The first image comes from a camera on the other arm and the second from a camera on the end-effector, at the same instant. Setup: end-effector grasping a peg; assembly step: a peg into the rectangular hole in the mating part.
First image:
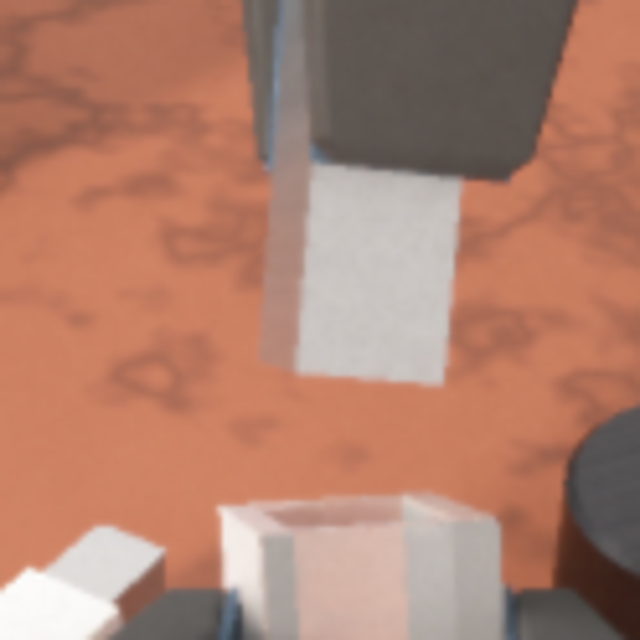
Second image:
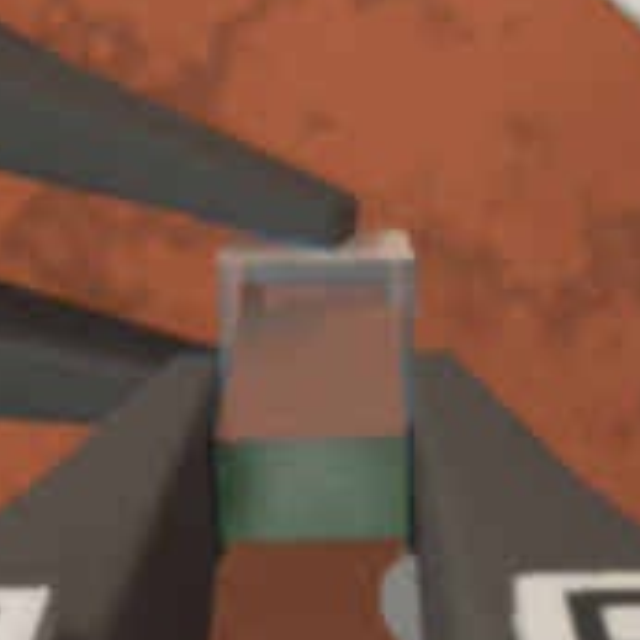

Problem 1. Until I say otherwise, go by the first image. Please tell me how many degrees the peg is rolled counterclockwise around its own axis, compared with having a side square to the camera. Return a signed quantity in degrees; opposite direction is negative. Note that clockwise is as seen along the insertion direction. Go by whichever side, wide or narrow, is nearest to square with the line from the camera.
+11
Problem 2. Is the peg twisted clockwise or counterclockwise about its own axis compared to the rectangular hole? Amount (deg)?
counterclockwise, 1°
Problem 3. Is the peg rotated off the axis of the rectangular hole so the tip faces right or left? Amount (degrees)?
left, 8°
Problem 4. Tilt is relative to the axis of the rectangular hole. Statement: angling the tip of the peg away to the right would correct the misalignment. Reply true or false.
true
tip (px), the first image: (346,372)
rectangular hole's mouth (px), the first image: (350,512)
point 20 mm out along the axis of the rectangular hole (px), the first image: (336,257)
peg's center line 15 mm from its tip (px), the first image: (362,179)
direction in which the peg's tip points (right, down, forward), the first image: [-0.09, 0.98, 0.16]
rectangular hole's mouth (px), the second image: (316,328)
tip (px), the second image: (317,350)
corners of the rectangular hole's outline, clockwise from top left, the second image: (239,283), (392,282), (392,372), (242,374)
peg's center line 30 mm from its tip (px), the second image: (313,454)
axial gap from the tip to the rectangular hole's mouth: 11 mm
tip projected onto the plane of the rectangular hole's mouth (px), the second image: (316,330)
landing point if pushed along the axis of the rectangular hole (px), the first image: (354,511)
